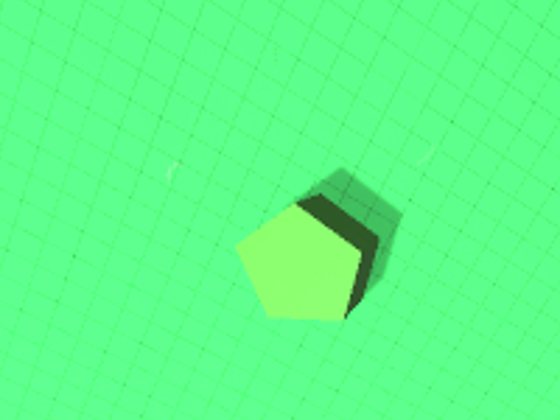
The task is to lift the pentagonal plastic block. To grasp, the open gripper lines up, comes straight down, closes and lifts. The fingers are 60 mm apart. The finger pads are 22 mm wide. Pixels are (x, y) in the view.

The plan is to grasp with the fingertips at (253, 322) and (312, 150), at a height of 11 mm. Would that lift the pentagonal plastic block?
Yes.
